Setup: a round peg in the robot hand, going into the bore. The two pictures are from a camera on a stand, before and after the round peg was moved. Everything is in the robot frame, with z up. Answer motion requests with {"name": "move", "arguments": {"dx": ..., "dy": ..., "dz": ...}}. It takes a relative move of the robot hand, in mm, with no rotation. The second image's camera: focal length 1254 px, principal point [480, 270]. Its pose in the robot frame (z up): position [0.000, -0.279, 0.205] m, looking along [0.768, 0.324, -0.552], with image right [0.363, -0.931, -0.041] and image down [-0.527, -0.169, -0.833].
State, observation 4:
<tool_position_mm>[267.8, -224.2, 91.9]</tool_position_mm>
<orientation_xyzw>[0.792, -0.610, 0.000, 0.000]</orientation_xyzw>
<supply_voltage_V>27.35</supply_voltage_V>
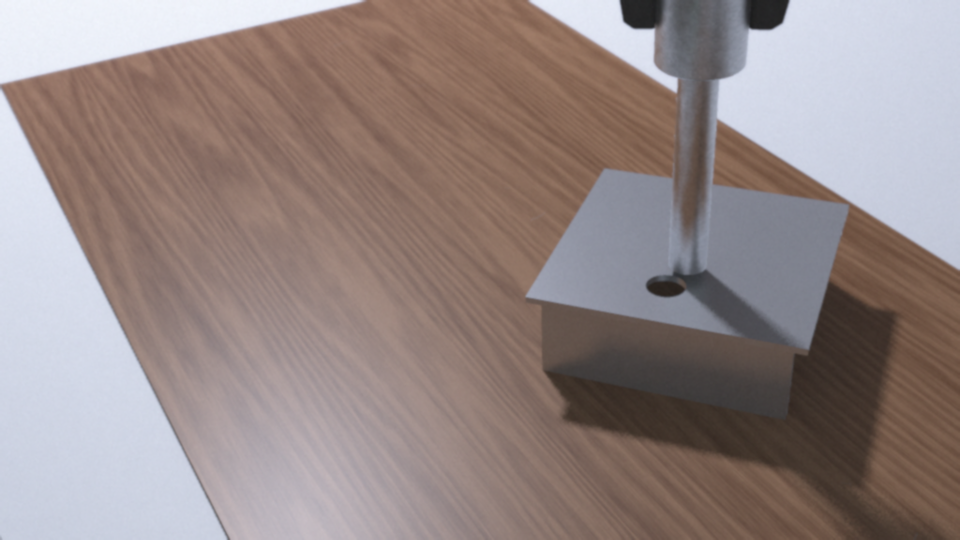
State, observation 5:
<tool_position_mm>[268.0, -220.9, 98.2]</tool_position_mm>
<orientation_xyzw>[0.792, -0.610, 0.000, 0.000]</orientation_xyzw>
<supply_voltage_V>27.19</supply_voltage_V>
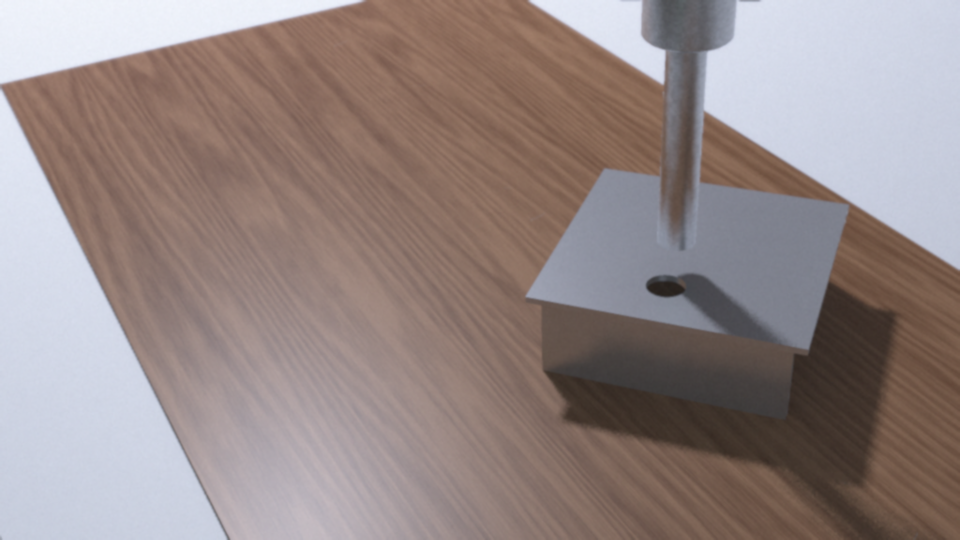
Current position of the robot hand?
[268.0, -220.9, 98.2]
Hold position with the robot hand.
{"name": "move", "arguments": {"dx": 0.0, "dy": 0.0, "dz": 0.0}}
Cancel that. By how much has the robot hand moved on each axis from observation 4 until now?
[0.2, 3.3, 6.3]
